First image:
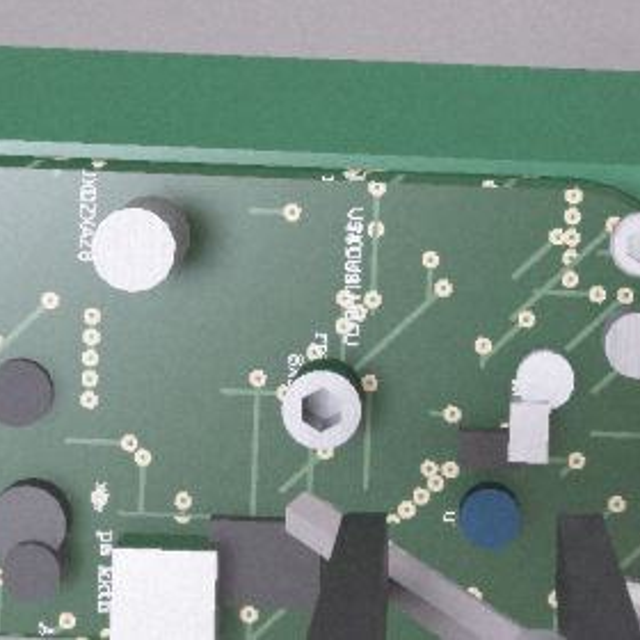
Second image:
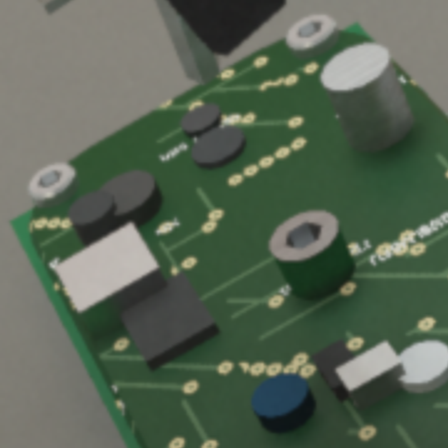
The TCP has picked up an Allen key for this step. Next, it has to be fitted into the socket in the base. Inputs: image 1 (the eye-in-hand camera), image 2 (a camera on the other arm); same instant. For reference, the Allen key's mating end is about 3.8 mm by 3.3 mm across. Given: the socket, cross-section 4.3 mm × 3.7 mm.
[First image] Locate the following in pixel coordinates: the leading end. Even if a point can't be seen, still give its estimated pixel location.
(302, 513)
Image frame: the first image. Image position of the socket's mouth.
(321, 410)
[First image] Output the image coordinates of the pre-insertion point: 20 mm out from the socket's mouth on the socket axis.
(301, 475)
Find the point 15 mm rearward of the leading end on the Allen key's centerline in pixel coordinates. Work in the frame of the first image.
(407, 583)
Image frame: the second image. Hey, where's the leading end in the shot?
(204, 67)
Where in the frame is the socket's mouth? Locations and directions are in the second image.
(303, 235)
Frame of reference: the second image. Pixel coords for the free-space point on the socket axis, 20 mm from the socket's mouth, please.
(232, 80)
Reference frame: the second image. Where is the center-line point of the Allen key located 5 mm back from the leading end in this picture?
(195, 46)
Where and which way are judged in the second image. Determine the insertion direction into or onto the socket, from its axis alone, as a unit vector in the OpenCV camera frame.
[0.42, 0.66, 0.62]
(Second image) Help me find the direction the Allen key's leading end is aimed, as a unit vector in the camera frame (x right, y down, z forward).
[0.22, 0.20, 0.95]
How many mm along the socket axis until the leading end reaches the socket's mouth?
23.2 mm
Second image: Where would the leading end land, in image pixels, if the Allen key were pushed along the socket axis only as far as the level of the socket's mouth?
(288, 247)
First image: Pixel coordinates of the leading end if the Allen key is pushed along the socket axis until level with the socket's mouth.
(326, 431)
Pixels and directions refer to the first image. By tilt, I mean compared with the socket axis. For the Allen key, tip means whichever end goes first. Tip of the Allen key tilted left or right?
Left
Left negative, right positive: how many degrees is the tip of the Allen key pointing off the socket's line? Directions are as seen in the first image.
-34°
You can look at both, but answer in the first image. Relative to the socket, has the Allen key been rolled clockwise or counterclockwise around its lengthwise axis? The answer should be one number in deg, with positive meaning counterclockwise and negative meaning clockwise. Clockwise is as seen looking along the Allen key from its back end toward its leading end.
2
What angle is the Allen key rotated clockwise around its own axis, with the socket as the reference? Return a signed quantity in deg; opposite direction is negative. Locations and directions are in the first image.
-2
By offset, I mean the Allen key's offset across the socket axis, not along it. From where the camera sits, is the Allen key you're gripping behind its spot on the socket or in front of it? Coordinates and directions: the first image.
Behind
